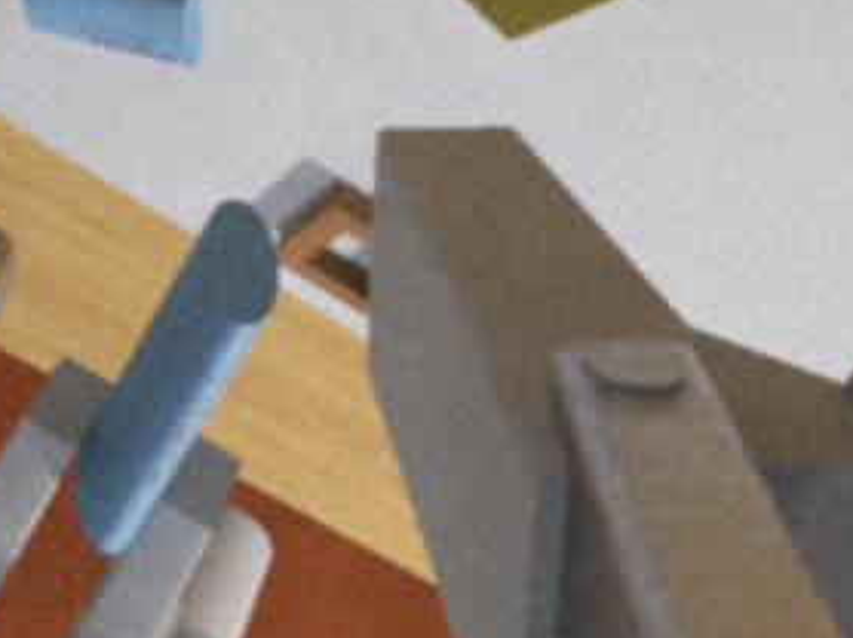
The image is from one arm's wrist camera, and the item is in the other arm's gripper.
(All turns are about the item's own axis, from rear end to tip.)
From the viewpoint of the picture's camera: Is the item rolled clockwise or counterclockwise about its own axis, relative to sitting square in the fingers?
Counterclockwise
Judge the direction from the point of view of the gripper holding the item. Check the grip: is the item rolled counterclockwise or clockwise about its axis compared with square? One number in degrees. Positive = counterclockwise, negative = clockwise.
-15.6
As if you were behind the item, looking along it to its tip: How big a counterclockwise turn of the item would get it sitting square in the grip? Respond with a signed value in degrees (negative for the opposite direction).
15.6
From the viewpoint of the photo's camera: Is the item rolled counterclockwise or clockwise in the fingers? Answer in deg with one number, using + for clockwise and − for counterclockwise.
-15.6
